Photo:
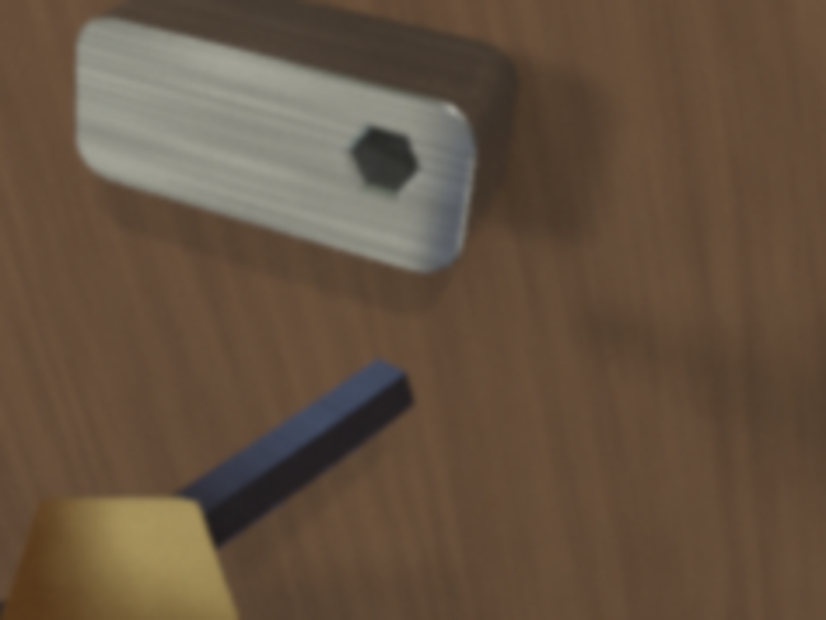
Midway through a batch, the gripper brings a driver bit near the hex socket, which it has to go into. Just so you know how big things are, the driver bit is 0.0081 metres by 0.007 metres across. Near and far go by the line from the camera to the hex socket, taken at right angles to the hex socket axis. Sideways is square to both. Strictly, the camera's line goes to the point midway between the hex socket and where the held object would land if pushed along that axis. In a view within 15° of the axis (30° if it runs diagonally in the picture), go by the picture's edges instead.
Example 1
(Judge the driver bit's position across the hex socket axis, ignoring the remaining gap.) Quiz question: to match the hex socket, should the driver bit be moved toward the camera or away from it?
Toward it
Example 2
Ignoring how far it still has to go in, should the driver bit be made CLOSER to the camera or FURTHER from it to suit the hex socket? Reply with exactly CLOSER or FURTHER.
CLOSER
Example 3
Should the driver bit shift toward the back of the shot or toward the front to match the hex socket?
Toward the front
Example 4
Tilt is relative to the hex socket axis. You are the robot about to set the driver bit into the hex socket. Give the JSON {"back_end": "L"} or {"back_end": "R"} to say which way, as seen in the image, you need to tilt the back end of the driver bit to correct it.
{"back_end": "R"}
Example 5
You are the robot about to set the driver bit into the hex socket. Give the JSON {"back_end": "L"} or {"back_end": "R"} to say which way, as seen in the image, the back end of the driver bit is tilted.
{"back_end": "L"}
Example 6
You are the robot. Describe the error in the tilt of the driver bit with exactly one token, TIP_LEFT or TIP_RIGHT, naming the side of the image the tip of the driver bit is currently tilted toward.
TIP_RIGHT
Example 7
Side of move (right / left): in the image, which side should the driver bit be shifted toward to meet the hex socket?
Left
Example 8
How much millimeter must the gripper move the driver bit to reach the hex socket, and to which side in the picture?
16.3 mm to the left
